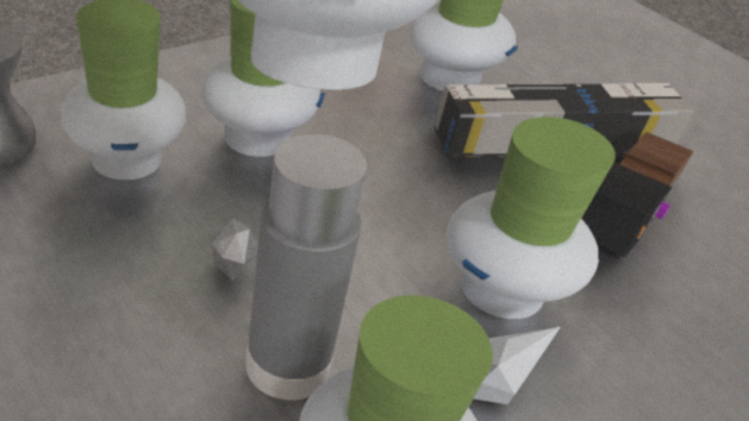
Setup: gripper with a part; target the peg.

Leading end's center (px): (313, 65)
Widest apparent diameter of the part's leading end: 126 px
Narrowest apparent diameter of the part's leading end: 44 px
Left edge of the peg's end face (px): (274, 154)
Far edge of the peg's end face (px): (324, 134)
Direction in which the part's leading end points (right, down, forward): [-0.09, 0.79, 0.60]
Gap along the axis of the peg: 25 mm
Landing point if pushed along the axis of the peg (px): (301, 147)
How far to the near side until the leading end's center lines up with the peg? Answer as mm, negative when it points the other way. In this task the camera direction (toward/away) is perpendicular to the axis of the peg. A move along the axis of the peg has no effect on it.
5
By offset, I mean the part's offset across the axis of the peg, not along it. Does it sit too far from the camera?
Yes.
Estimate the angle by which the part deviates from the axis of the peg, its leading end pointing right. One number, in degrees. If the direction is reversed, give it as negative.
-1
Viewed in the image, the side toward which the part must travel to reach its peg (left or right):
Right
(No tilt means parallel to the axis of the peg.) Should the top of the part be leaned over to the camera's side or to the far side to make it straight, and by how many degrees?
To the camera's side, 9 degrees.
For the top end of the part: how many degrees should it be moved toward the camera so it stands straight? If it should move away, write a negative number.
+9°
